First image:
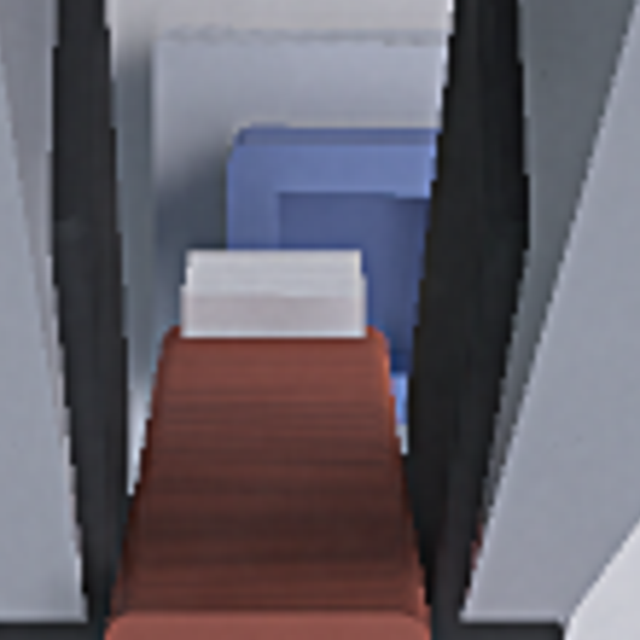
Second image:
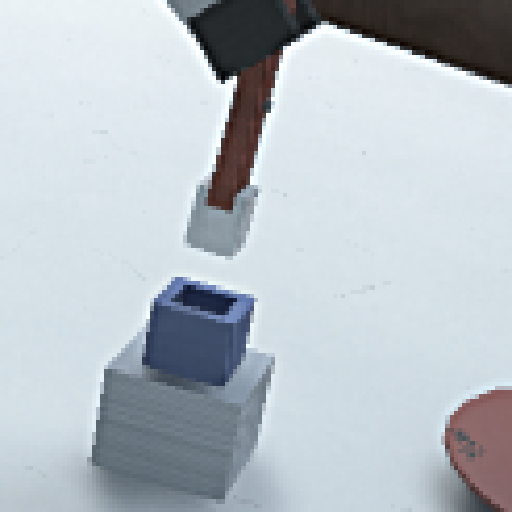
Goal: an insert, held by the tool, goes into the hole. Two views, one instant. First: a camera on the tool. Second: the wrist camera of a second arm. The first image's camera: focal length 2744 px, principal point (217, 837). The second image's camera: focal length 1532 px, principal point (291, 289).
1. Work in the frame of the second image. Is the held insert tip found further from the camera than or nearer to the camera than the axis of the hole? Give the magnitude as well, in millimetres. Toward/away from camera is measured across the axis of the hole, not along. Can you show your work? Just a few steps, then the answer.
Tip at (214, 245), hole at (204, 299)
Gap along the axis ≈ 13.2 mm
Pushed straight in, it lands at (202, 309)
Its miss has a component of 10.5 px nearer to the camera
Scale that way ≈ 1.88 px/mm
Offset = 10.5 / 1.88 = 5.6 mm
Answer: nearer, 5.6 mm

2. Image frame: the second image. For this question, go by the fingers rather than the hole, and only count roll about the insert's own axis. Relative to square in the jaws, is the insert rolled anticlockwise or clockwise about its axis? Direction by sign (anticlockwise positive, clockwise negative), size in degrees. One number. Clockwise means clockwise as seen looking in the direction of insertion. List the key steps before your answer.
Across its tip, its midline runs from (191, 237) to (237, 252)
Square in the fingers, that would run from (191, 237) to (237, 252)
So it's rolled about 0°
Answer: 0

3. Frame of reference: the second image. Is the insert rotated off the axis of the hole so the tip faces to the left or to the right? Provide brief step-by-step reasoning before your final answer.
Tip at (214, 245)
30 mm back along its center line: (253, 93)
If it were straight, that would be at (243, 90)
The difference has a component of 10.0 px to the right
At about 5.51 px/mm, that's 10.0 / 5.51 = 1.8 mm
Its tail end leans asin(1.8 / 30) = 3° that way, so its tip points to the left
Answer: left

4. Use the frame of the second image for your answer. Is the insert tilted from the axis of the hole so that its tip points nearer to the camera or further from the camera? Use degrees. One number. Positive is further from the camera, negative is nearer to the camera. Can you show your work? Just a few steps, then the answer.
If it were straight, the insert would be seen about 71° from end-on
It's seen about 71° from end-on
Its tail end leans 71 - 71 = 0°
Answer: 0
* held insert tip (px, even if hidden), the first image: (274, 335)
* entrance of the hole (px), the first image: (363, 286)
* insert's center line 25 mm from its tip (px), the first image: (271, 445)
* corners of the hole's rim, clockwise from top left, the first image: (277, 195), (455, 197), (449, 375), (274, 373)
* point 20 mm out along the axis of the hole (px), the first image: (373, 337)
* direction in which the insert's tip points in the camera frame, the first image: [0.02, -0.39, 0.92]
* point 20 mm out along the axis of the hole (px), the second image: (223, 202)
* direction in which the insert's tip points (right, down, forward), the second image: [-0.25, 0.90, 0.35]
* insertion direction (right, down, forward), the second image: [-0.19, 0.92, 0.34]
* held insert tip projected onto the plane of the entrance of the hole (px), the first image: (275, 302)

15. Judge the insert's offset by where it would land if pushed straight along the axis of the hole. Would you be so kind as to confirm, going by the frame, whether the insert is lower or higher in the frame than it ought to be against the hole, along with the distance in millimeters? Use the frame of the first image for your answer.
Lower, 1.0 mm

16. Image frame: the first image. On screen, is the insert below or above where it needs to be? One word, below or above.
below
